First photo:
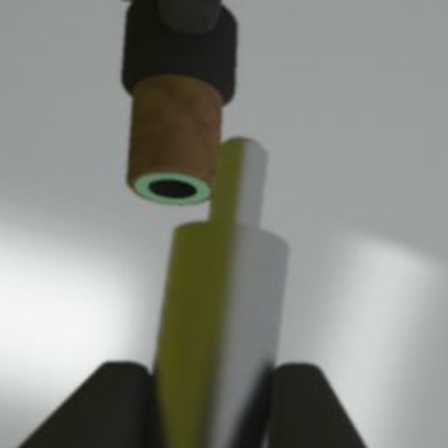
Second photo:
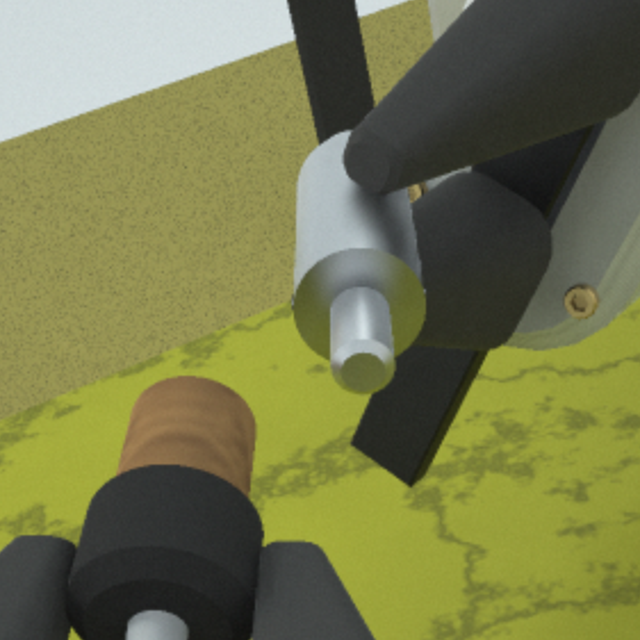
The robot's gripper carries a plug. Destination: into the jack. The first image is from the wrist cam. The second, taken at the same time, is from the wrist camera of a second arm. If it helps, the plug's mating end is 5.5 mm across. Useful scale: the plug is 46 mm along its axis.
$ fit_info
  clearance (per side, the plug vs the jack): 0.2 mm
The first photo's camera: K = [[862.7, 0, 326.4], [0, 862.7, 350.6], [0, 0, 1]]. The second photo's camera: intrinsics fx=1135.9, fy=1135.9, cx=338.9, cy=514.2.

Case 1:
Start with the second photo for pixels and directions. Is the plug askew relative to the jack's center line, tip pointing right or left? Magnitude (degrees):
1 deg right

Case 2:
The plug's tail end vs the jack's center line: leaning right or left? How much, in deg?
1 deg left

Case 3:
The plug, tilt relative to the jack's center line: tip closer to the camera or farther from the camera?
Closer

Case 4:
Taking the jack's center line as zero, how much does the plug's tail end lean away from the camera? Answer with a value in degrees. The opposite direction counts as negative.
5

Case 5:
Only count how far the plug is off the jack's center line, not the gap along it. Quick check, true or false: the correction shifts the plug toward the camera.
False

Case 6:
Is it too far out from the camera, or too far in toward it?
Too far in toward the camera, 7.1 mm.

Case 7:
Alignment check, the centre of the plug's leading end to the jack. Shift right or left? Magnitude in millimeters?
14.1 mm left

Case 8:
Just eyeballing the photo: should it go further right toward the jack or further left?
It should go further left.
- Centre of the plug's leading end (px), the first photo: x=243, y=145
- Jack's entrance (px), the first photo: x=172, y=188
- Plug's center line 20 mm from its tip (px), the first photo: x=220, y=326
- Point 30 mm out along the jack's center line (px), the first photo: x=158, y=436
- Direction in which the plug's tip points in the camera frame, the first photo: [0.10, -0.97, 0.22]
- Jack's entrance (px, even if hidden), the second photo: x=194, y=424
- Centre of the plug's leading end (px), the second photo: x=363, y=372
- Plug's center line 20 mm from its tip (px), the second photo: x=356, y=265
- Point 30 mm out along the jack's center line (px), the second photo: x=224, y=249
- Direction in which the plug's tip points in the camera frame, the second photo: [0.01, 0.62, -0.78]
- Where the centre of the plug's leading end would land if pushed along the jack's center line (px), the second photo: x=363, y=374
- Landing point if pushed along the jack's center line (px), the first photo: x=243, y=142
